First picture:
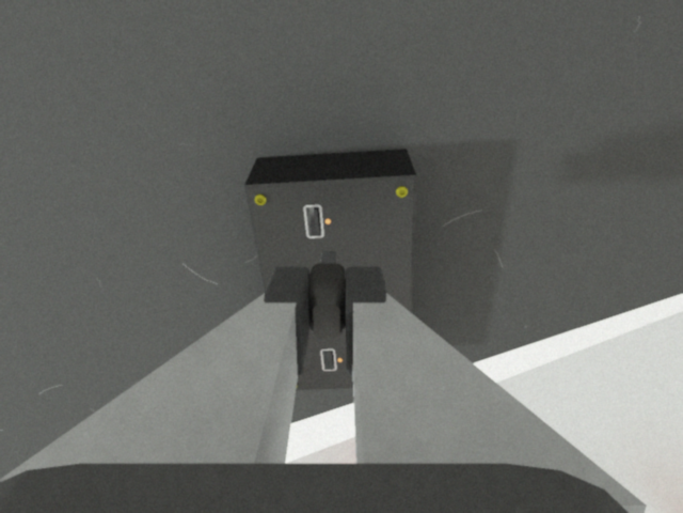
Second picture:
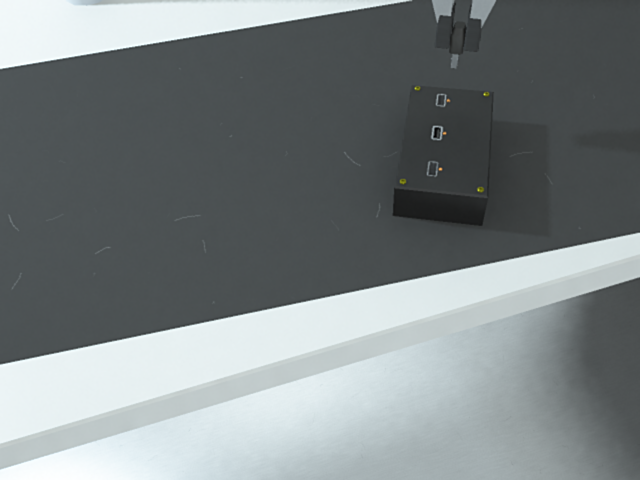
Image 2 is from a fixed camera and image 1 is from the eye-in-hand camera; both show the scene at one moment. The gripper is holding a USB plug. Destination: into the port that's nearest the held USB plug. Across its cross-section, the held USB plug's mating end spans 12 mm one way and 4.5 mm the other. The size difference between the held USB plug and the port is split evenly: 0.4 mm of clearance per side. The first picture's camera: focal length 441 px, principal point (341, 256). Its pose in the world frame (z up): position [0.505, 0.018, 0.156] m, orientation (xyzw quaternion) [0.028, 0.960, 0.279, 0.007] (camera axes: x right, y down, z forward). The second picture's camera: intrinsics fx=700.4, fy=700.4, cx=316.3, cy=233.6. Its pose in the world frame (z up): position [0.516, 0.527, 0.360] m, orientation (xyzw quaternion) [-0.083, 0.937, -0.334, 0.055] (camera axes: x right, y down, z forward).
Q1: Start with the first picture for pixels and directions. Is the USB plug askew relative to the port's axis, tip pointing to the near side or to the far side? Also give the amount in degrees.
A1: 7° to the far side
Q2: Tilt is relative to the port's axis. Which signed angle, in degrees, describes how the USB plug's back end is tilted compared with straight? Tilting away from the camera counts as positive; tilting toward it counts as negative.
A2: -7°
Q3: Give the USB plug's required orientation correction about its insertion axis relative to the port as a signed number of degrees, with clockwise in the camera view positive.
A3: -3°
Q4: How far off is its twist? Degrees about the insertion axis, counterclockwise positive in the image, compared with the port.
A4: -3
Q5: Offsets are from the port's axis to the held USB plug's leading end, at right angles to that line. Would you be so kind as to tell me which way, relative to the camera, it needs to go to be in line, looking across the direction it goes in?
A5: Away from the camera
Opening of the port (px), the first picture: (314, 221)
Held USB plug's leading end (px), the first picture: (328, 267)
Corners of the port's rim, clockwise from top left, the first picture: (305, 207), (319, 206), (322, 235), (308, 236)
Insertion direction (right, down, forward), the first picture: [0.00, -0.54, 0.84]
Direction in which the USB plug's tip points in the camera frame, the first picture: [-0.01, -0.43, 0.90]
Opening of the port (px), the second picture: (441, 100)
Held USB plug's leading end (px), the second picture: (454, 64)
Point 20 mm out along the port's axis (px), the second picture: (443, 79)
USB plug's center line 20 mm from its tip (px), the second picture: (457, 39)
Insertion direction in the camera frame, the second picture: [0.05, 0.63, 0.77]
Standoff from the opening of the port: 34 mm
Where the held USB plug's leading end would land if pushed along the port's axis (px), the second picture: (449, 100)
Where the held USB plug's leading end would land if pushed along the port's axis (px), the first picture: (330, 219)
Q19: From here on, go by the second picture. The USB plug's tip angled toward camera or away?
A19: toward
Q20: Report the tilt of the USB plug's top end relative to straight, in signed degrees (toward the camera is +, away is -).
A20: -7°
